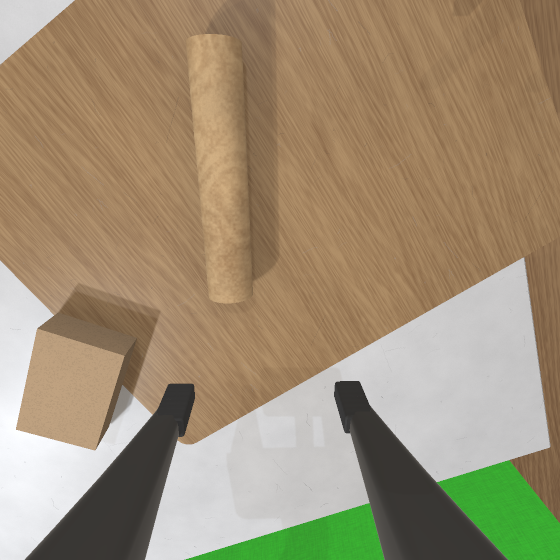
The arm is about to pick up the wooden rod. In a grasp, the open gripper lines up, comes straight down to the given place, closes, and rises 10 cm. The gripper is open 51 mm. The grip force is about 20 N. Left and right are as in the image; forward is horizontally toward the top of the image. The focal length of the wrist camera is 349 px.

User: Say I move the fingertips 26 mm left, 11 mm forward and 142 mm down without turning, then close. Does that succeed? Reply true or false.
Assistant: true

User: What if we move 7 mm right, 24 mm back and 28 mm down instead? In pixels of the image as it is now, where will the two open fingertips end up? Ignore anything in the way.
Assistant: [226, 395] and [335, 393]

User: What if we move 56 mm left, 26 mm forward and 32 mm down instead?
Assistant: [68, 293] and [192, 293]

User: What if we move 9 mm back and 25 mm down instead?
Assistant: [207, 371] and [322, 370]

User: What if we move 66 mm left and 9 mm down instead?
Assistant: [25, 380] and [160, 378]
